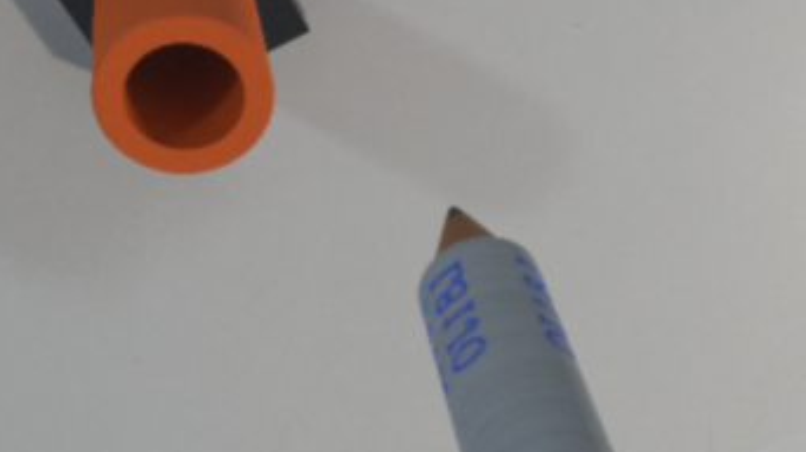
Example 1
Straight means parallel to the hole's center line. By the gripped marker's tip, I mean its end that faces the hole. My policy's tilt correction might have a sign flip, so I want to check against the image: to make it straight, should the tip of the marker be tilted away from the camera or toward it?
The tip should be tilted away from the camera.

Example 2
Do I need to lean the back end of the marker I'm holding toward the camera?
Yes.

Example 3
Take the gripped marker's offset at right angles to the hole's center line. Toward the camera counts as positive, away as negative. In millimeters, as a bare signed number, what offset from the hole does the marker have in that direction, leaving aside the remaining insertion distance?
-7.0

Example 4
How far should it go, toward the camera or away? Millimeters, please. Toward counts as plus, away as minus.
+7.0 mm

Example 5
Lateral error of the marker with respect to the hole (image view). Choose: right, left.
Right

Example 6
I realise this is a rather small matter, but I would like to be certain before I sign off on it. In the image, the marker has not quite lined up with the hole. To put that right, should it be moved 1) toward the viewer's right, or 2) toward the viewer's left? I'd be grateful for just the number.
2

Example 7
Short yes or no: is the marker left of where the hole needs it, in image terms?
No

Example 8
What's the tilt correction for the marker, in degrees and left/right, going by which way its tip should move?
2° left

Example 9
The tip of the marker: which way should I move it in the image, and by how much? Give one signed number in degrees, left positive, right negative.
2°

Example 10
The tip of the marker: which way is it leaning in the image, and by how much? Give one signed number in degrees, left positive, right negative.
-2°
